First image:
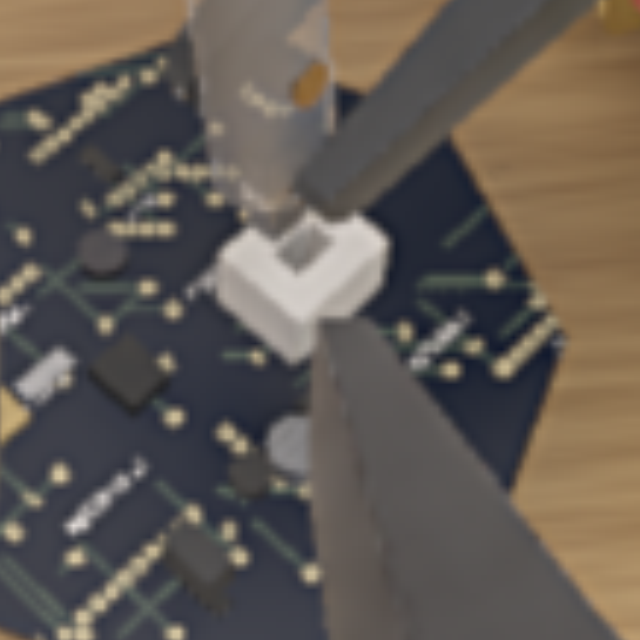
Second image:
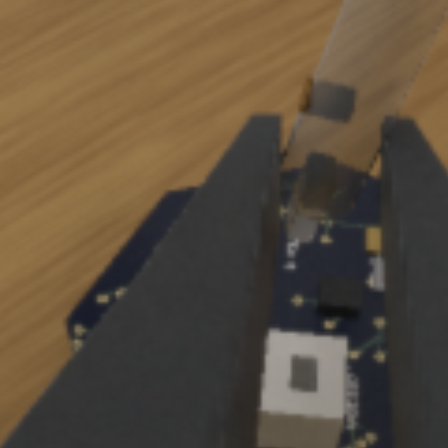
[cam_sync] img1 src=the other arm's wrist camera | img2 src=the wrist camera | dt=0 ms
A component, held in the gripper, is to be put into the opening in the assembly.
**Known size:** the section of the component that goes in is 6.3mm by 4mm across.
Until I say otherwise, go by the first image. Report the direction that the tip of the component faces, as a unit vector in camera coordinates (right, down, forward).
[0.12, 0.55, 0.83]
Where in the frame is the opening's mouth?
[304, 247]
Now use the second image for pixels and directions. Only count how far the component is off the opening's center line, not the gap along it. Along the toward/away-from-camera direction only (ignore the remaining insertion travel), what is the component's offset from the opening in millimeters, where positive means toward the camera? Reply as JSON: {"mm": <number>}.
{"mm": -10}
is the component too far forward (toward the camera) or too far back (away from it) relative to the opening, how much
too far back, 10 mm
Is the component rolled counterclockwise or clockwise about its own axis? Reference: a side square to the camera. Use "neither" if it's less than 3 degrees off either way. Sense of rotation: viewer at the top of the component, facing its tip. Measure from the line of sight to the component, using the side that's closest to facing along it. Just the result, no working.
counterclockwise
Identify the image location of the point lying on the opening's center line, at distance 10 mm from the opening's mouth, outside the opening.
[311, 337]
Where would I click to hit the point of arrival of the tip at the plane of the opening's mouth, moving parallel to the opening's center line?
[282, 319]
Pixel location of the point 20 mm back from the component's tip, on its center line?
[337, 137]
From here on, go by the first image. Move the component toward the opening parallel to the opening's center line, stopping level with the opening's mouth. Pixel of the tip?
[270, 323]
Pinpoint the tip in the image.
[280, 224]
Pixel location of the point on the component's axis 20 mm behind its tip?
[267, 97]
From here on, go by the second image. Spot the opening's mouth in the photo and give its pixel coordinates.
[304, 373]
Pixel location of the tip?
[296, 228]
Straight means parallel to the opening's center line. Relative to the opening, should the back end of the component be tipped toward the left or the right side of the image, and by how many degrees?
Toward the left side, 10 degrees
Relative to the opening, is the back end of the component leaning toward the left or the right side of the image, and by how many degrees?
Toward the right side, 10 degrees
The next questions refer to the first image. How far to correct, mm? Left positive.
-3 mm
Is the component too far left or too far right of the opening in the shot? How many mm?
Left, 3 mm
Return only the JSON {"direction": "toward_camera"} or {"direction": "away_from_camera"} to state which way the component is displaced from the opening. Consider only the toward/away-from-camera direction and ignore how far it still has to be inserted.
{"direction": "toward_camera"}
